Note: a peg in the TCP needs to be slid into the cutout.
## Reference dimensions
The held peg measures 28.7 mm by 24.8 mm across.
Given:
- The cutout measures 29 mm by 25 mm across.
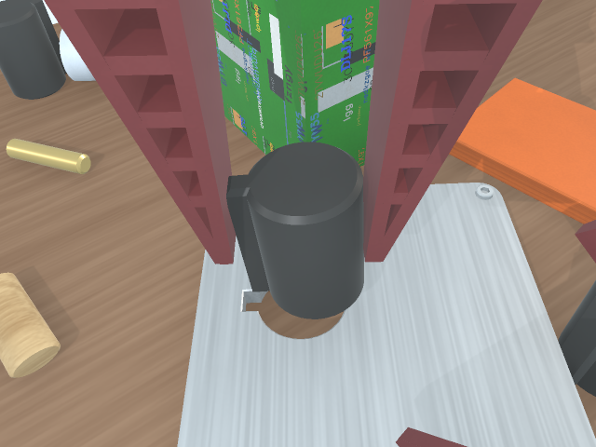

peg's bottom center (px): [316, 280]
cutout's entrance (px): [301, 298]
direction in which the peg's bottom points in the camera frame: [0.10, 0.66, 0.74]
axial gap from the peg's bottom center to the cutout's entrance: 12 mm
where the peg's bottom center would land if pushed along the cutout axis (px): [317, 305]
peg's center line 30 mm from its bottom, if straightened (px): [313, 199]

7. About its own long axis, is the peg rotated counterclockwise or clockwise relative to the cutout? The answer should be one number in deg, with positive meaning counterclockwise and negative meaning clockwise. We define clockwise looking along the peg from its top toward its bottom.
0

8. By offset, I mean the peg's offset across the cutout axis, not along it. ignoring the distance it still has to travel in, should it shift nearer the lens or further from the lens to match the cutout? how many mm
further from the lens, 3 mm

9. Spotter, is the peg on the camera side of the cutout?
Yes

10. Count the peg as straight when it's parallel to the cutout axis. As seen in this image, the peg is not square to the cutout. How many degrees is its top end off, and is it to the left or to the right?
3 degrees, to the left

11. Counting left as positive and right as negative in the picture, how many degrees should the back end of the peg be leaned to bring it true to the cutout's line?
-3°
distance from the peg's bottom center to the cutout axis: 5 mm
